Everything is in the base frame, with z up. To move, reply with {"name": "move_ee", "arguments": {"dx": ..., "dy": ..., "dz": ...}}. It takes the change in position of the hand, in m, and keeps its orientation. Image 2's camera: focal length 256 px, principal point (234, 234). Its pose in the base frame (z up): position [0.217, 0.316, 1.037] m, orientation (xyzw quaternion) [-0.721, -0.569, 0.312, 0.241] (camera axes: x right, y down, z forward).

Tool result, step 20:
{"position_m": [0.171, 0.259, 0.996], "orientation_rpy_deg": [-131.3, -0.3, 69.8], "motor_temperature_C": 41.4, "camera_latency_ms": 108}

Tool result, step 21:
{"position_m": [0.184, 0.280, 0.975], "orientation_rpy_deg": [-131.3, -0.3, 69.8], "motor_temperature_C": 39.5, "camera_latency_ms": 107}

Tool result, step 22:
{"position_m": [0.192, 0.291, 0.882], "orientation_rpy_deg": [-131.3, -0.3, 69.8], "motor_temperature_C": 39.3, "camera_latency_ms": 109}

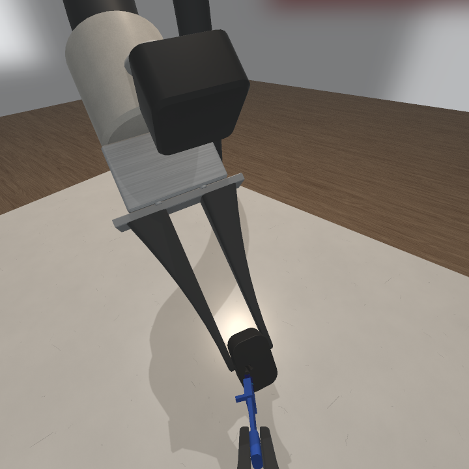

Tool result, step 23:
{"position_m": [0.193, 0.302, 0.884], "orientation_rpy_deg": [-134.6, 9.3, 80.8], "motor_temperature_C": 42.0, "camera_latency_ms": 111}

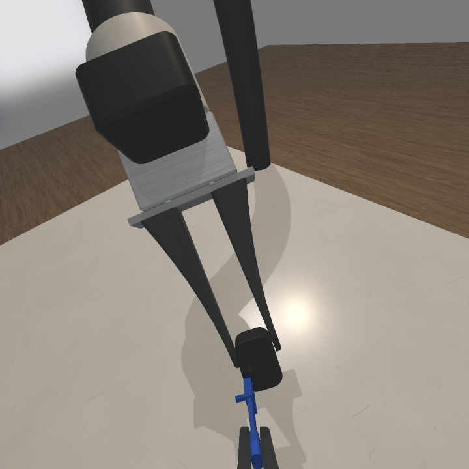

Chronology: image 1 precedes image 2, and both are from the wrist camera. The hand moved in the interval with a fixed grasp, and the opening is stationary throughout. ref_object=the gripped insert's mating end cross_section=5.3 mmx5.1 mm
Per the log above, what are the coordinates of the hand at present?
[0.193, 0.302, 0.884]

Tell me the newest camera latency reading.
111 ms

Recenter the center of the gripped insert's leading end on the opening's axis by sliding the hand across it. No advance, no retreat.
{"name": "move_ee", "arguments": {"dx": -0.001, "dy": 0.003, "dz": 0.001}}
